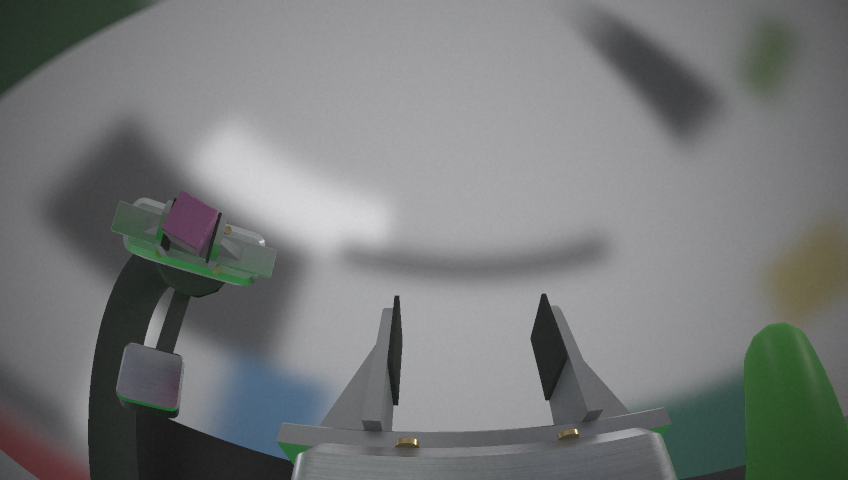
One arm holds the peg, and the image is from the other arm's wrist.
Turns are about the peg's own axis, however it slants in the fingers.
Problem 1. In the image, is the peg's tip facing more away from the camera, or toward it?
toward

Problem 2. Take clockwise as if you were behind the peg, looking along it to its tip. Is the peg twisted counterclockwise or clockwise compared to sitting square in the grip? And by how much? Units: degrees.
12° counterclockwise
